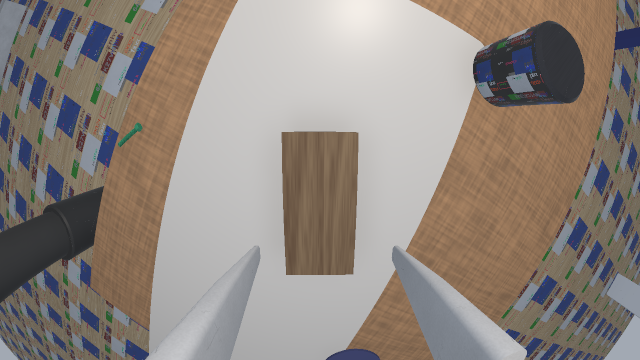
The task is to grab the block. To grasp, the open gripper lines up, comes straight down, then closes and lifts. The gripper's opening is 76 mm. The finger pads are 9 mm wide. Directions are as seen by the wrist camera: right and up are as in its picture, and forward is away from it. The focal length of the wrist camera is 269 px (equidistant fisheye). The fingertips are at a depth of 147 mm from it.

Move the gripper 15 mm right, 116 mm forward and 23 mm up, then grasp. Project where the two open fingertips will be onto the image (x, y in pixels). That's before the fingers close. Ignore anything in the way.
[300, 199] and [376, 199]

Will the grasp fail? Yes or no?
Yes
